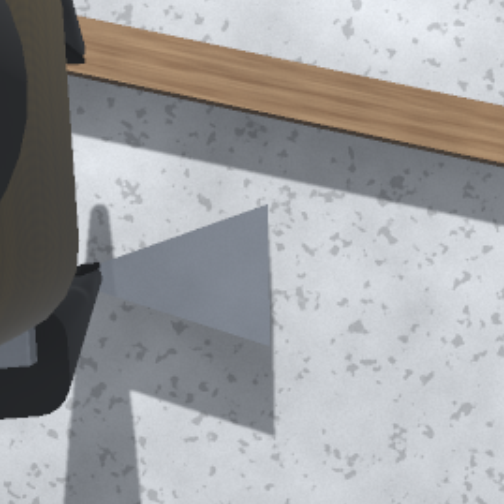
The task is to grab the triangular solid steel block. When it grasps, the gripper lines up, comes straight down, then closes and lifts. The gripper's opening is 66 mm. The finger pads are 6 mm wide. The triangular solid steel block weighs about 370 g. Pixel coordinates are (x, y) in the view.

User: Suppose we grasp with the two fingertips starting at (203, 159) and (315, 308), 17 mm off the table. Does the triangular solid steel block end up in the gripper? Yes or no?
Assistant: No
